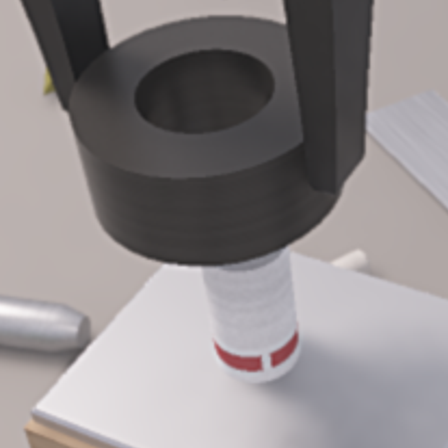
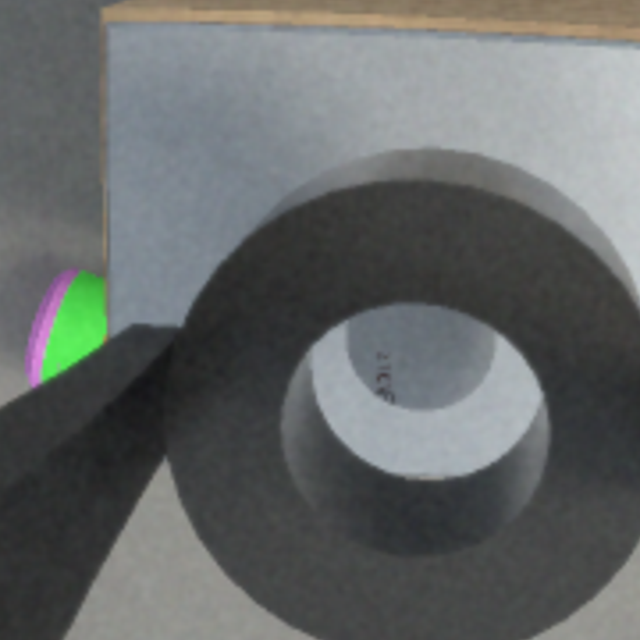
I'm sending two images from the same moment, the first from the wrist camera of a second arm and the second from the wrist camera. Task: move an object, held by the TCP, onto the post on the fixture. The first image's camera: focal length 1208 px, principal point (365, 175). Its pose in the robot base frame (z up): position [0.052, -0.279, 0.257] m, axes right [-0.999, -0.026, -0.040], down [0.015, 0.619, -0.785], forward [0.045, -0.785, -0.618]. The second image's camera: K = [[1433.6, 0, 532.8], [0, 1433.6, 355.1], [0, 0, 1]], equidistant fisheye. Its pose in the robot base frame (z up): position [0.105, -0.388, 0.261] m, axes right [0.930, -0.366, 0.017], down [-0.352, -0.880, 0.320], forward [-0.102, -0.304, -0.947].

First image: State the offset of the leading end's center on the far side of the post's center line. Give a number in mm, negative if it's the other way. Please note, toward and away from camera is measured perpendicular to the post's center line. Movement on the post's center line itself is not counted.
-0.7
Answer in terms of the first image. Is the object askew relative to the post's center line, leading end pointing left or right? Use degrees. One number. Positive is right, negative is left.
+1
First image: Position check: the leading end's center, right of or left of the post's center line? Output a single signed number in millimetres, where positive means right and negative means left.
-2.2
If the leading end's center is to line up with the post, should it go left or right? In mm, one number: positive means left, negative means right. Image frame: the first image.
-2.2
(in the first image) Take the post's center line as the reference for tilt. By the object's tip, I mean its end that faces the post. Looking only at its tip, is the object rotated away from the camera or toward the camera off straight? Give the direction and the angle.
Away from the camera, 2°
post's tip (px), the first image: (242, 241)
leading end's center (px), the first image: (219, 178)
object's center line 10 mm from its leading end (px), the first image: (211, 127)
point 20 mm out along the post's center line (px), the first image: (229, 141)
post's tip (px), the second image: (420, 340)
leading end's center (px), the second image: (427, 370)
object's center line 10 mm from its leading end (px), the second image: (420, 405)
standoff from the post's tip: 13.9 mm
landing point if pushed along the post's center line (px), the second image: (435, 322)
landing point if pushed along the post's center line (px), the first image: (229, 245)
